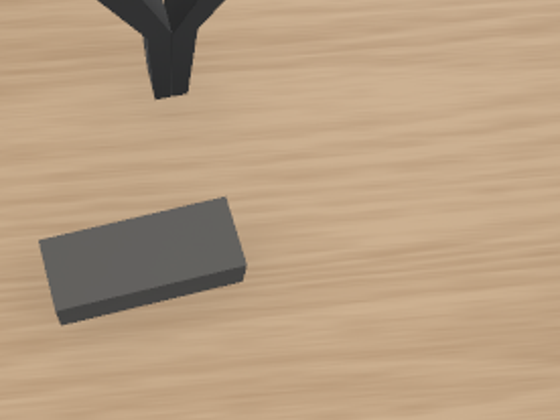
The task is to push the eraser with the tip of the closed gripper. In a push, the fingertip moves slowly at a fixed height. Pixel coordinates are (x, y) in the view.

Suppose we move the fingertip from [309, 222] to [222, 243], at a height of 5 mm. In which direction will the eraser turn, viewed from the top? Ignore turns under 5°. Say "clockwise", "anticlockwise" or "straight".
straight
